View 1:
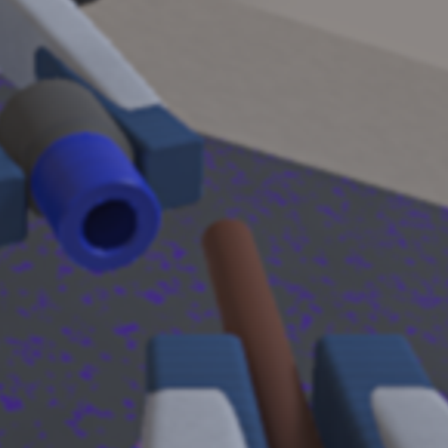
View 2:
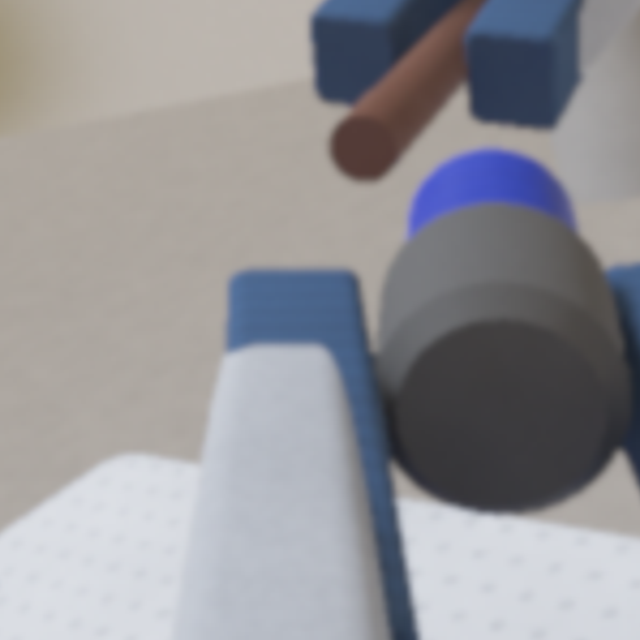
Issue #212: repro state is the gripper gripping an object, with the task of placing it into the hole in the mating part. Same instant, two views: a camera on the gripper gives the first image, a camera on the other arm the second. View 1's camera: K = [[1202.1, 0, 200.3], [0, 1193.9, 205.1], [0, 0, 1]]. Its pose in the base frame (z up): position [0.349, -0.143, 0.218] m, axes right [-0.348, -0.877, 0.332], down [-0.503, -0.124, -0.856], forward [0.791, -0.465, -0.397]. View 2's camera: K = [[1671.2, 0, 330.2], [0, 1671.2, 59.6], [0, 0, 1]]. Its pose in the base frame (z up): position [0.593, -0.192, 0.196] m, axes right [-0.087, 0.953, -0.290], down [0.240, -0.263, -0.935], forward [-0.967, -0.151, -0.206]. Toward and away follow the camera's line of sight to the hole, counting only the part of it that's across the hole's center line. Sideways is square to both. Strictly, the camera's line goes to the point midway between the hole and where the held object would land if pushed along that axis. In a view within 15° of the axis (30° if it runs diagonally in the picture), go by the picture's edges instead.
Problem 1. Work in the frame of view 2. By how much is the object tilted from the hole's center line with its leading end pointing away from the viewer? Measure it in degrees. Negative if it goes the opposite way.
0

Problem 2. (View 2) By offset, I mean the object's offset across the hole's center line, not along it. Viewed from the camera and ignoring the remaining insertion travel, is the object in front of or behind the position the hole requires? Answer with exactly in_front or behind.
in_front

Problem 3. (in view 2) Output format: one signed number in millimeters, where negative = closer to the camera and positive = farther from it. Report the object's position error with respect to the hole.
-1.8

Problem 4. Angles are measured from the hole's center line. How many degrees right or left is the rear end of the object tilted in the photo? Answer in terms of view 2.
13° right.

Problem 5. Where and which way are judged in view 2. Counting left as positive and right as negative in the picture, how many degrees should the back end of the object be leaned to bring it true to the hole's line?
13°
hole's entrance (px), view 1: (111,227)
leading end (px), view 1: (226,240)
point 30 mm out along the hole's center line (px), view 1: (199,365)
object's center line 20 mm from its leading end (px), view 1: (256,340)
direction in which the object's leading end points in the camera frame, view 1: [-0.14, -0.49, 0.86]
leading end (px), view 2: (362,149)
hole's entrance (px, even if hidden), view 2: (491,225)
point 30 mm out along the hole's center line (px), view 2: (485,106)
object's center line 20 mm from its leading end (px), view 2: (422,85)
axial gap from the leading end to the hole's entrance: 10.8 mm
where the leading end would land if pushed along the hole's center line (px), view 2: (354,195)
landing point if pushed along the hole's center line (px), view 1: (193,199)
